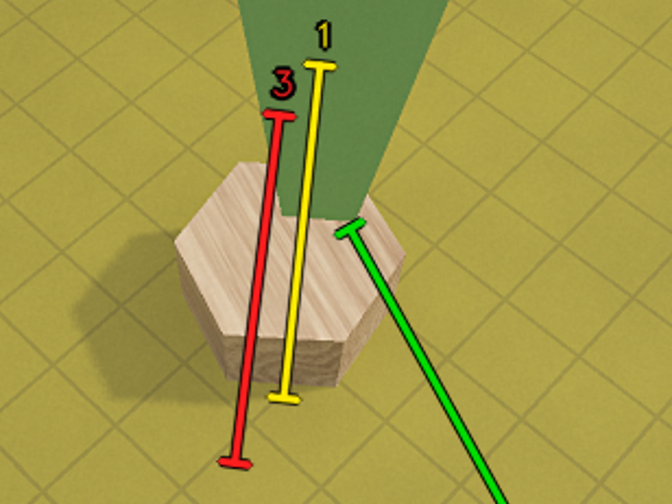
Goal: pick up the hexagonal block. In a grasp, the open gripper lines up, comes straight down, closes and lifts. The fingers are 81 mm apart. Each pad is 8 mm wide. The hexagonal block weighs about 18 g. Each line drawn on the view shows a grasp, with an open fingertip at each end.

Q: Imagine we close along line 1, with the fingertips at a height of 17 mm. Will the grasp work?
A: Yes.
